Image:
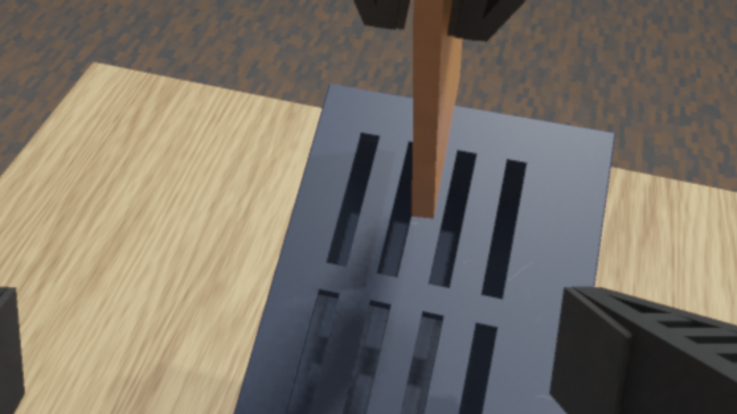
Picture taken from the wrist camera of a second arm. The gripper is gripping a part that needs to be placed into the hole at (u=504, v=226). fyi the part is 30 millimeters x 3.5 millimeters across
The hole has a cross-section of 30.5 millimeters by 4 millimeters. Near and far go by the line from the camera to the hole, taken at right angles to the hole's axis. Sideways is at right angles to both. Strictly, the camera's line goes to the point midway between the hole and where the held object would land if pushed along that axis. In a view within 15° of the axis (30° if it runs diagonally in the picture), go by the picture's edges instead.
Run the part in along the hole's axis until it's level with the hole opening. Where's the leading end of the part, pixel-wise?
(422, 204)
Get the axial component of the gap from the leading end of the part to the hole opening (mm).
18.3 mm
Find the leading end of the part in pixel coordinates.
(436, 146)
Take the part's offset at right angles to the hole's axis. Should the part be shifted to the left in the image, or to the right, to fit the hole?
It should be shifted to the right.
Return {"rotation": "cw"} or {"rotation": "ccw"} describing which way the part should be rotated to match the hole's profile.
{"rotation": "cw"}
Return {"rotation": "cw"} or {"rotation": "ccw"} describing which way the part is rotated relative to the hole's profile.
{"rotation": "ccw"}
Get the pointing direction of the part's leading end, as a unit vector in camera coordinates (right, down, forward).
[0.18, 0.44, 0.88]
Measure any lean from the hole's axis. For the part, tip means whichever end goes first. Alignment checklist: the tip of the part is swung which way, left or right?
right
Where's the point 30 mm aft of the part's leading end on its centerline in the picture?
(442, 11)
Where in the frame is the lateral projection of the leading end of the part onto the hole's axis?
(528, 169)
